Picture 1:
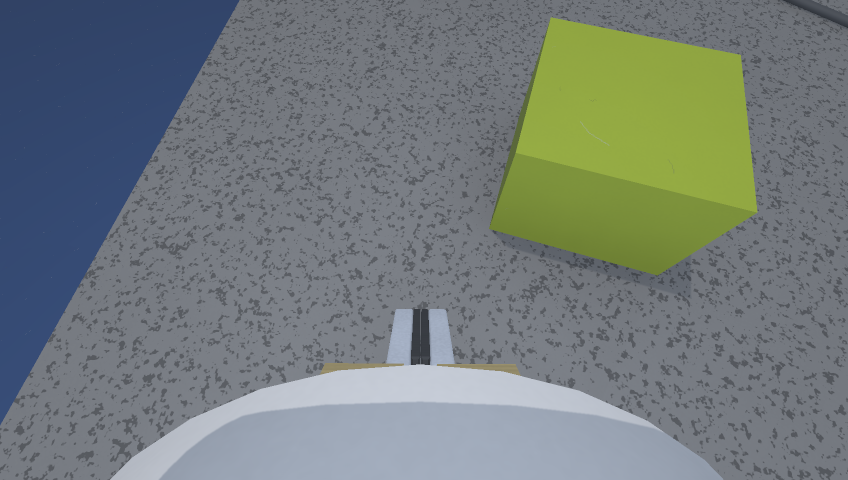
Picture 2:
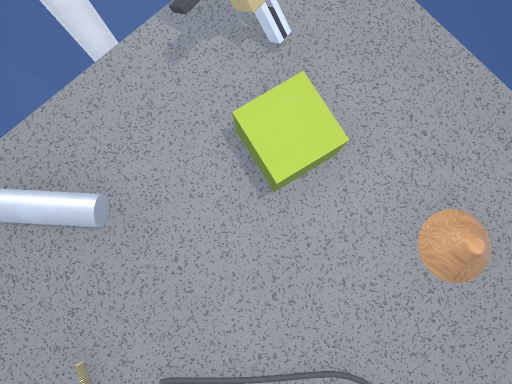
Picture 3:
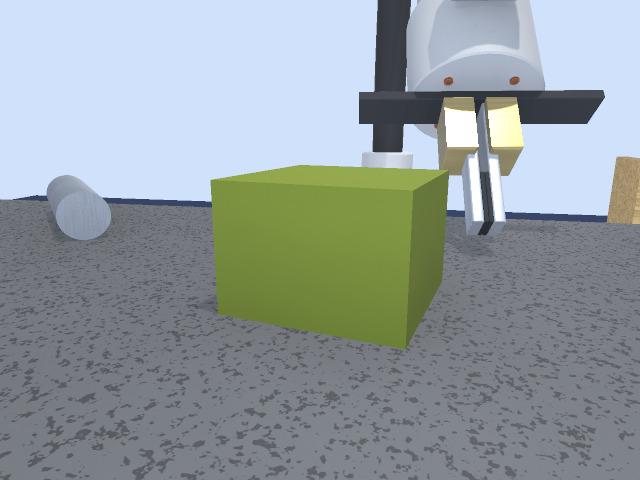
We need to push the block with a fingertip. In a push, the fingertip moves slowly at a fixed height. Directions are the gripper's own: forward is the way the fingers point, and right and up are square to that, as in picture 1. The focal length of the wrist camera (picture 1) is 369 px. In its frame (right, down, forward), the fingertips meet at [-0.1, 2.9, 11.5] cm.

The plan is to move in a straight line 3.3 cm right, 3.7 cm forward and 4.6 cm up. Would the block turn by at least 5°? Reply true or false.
true
